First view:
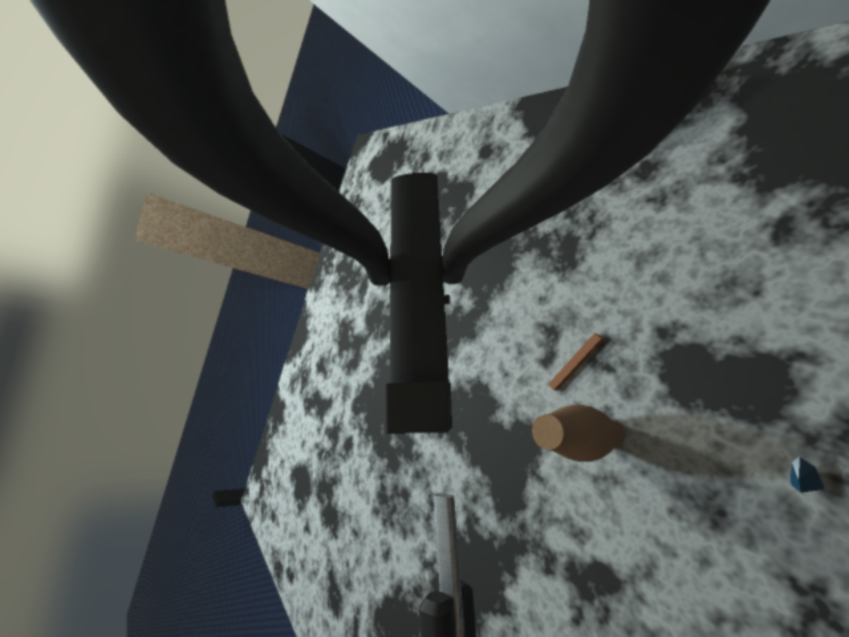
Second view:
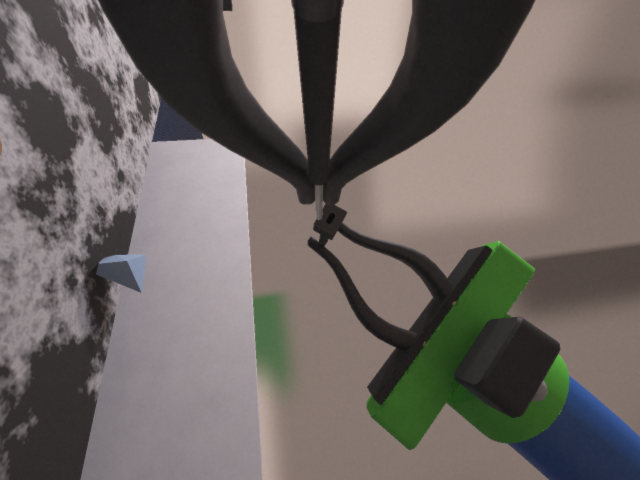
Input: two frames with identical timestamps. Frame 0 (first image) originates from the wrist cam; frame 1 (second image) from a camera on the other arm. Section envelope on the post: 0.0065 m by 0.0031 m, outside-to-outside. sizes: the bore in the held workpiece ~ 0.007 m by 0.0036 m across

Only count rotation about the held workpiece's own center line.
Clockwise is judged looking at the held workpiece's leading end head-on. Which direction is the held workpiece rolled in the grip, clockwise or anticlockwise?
Anticlockwise

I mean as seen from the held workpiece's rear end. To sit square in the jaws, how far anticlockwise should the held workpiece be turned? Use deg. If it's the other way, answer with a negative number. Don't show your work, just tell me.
10.2

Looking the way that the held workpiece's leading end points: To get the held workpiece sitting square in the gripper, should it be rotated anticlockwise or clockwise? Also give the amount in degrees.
Anticlockwise, 10.2°
